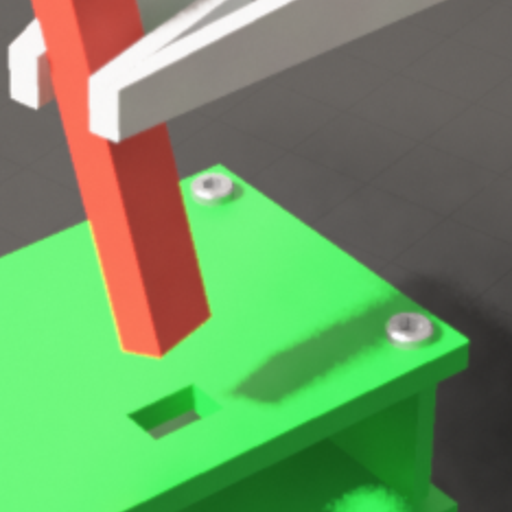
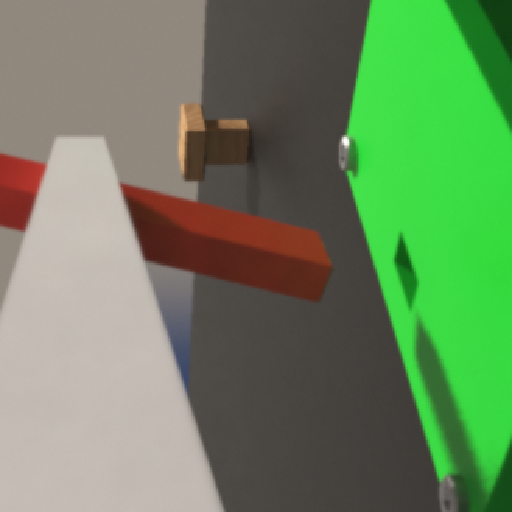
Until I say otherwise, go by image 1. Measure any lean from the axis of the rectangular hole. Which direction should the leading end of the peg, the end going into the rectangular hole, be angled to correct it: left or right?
left
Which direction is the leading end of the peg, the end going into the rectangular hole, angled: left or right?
right
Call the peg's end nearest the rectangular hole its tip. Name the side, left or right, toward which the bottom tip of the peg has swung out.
right
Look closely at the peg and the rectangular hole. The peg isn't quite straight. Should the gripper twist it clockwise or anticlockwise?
clockwise
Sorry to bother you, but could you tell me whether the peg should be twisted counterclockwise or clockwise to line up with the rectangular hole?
Clockwise
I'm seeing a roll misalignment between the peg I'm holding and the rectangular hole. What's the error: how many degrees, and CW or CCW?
15.5° CCW
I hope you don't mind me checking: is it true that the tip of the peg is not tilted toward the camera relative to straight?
No
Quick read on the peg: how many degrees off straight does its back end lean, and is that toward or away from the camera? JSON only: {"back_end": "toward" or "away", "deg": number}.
{"back_end": "away", "deg": 9.6}
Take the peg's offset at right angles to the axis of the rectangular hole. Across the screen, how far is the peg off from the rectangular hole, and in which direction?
0.7 mm to the left
